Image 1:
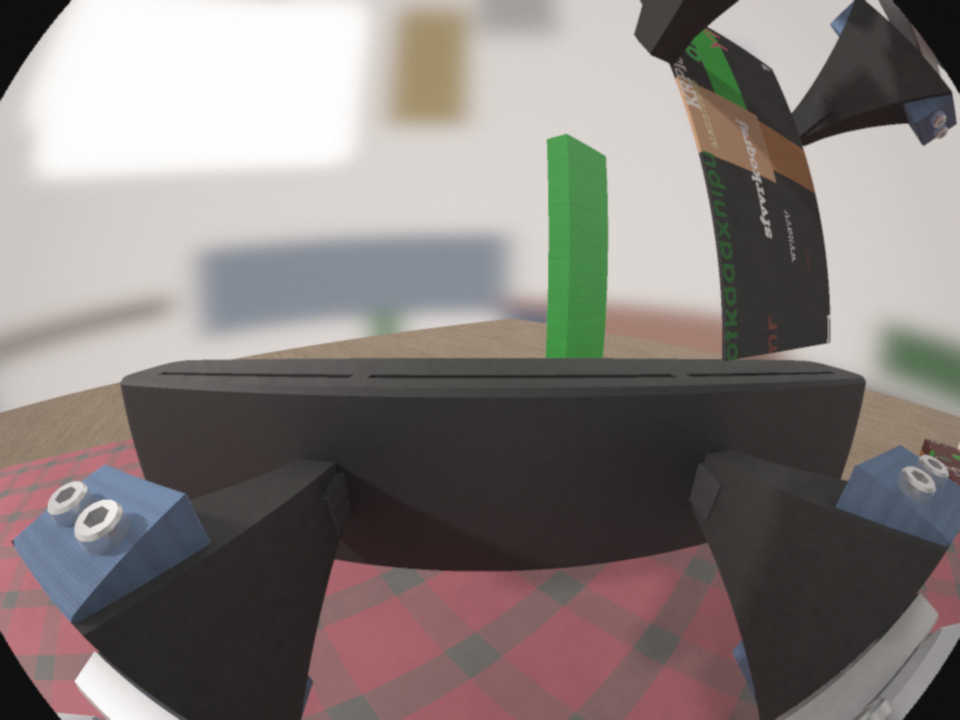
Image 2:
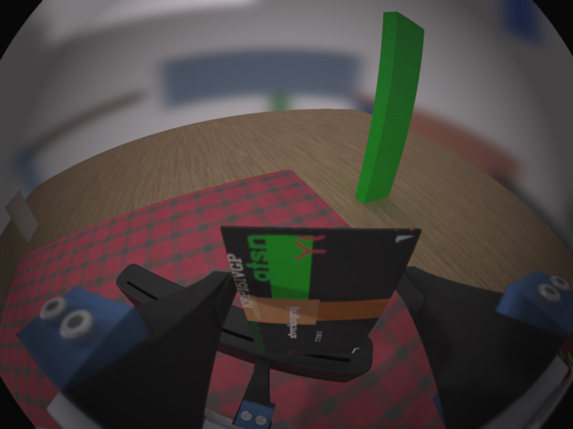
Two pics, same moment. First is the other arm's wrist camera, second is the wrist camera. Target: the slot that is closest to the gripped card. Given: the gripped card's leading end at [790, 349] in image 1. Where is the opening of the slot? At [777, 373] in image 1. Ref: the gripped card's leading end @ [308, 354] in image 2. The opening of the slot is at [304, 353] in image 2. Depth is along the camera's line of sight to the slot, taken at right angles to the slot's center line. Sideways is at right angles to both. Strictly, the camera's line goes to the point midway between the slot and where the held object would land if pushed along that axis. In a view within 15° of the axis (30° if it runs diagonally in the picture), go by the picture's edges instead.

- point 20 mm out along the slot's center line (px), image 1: [784, 286]
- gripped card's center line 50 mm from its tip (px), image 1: [761, 139]
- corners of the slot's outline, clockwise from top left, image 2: [259, 339], [350, 358], [350, 362], [257, 343]
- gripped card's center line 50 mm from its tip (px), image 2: [316, 309]
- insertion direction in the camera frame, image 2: [-0.04, 0.80, 0.60]
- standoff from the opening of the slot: 5.9 mm
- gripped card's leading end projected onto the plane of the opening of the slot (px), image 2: [306, 356]
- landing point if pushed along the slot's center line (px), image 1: [787, 375]

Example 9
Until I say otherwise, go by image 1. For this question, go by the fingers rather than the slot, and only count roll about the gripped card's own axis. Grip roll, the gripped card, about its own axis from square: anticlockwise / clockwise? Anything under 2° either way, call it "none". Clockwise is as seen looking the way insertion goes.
clockwise

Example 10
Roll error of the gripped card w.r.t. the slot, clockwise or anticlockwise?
anticlockwise

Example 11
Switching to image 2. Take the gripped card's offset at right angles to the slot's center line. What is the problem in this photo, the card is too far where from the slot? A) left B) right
B

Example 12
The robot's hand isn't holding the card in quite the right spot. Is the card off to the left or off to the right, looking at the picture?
It's off to the right.
